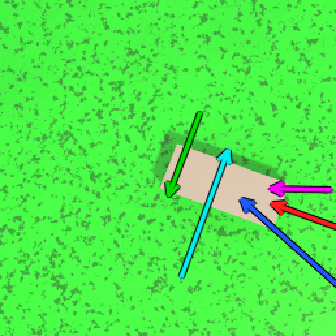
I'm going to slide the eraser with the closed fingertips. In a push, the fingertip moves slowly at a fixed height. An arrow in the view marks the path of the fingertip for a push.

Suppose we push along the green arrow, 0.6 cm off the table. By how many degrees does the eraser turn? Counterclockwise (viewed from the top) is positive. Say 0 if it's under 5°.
44

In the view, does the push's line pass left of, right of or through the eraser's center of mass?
Left of it

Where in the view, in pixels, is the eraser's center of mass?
[225, 187]

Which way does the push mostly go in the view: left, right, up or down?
down

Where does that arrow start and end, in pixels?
From [199, 113] to [168, 194]
